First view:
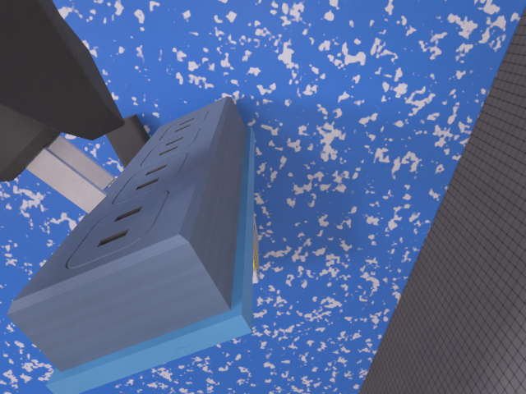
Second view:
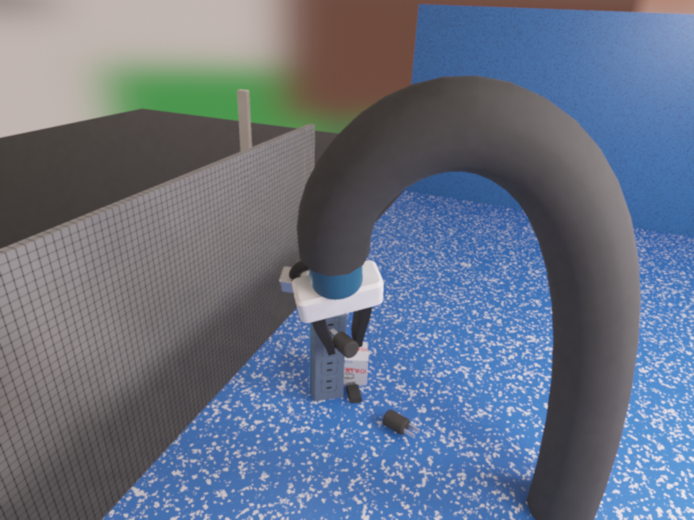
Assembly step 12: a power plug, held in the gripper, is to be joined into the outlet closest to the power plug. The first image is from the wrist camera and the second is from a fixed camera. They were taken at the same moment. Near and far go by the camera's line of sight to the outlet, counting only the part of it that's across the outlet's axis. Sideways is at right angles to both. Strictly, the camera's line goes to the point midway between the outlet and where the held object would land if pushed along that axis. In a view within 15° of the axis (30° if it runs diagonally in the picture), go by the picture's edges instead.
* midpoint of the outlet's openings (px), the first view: [121, 225]
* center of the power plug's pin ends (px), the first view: [103, 195]
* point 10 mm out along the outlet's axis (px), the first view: [99, 193]
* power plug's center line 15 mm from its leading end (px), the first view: [52, 156]
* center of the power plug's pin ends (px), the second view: [332, 333]
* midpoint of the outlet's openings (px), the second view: [330, 328]
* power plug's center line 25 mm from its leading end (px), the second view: [341, 341]
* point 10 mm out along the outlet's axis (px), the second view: [332, 332]
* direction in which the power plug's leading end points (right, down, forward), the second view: [-0.53, -0.32, 0.78]
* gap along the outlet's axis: 8.7 mm
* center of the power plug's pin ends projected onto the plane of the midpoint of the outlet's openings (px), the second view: [330, 329]
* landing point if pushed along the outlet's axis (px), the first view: [122, 222]
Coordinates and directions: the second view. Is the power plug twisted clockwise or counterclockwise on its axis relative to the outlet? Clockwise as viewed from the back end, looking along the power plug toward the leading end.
counterclockwise
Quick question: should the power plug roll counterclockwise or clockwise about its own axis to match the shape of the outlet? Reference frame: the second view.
clockwise
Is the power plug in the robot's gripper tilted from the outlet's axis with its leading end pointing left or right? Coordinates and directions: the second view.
left
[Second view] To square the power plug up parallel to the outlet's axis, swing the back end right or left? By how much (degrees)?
19 degrees left
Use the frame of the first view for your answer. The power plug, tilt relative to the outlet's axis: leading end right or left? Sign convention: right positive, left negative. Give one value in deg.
+18
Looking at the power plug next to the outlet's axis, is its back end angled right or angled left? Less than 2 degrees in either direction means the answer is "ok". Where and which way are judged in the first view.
left
